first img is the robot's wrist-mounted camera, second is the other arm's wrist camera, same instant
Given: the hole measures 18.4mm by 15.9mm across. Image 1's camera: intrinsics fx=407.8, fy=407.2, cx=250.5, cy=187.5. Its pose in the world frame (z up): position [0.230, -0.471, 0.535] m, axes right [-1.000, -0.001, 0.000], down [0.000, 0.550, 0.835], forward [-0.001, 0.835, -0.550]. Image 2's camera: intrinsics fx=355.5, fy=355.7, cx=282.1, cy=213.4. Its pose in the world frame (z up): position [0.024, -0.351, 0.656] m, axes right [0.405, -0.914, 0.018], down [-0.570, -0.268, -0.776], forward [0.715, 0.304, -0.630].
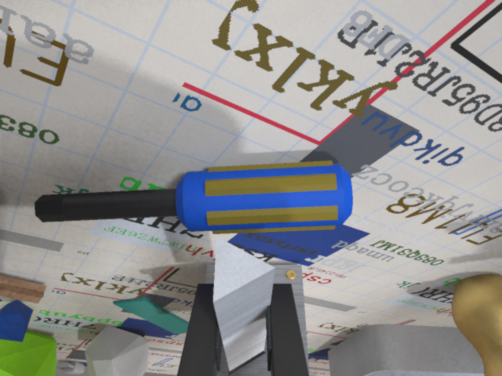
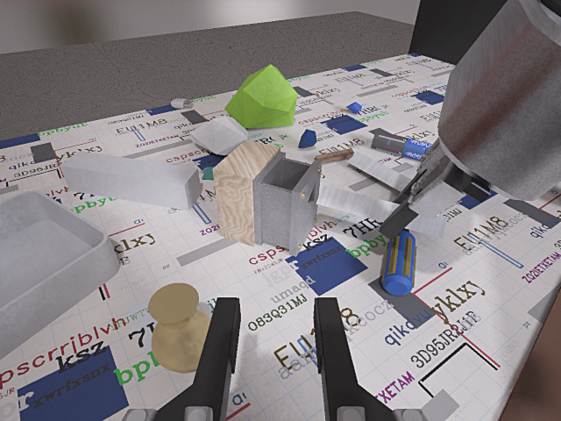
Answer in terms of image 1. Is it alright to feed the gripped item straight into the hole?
Yes. It's lined up and straight, so slide it straight in.
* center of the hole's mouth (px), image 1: [241, 352]
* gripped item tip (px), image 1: [241, 350]
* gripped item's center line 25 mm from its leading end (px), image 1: [240, 335]
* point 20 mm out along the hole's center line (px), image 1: [240, 341]
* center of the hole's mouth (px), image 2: [312, 195]
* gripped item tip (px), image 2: [320, 196]
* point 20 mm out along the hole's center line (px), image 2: [337, 201]
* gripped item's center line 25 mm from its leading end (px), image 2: [352, 205]
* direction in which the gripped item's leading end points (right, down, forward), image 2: [-0.91, -0.27, 0.30]
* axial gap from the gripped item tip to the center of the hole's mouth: 6.3 mm
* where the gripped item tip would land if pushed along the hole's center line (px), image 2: [312, 194]
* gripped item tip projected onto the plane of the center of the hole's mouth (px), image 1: [241, 353]
